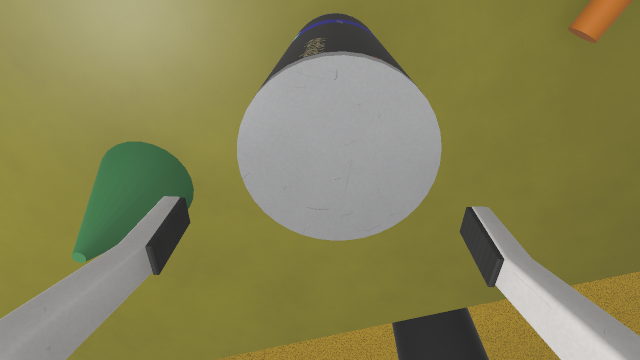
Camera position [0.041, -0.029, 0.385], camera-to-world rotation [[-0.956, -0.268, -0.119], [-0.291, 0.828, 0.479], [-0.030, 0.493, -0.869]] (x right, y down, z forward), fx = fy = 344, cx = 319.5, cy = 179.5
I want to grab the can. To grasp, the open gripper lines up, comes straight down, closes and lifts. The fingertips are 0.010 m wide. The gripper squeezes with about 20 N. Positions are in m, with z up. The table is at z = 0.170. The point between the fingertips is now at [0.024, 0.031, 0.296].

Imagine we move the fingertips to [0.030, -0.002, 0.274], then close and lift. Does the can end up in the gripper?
Yes.

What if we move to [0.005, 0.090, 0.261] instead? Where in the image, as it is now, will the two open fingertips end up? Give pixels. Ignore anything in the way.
[240, 271] and [415, 277]

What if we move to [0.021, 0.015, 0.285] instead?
[215, 152] and [485, 161]

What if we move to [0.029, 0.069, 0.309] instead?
[147, 316] and [405, 326]

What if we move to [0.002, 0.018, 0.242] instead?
[286, 129] and [481, 135]
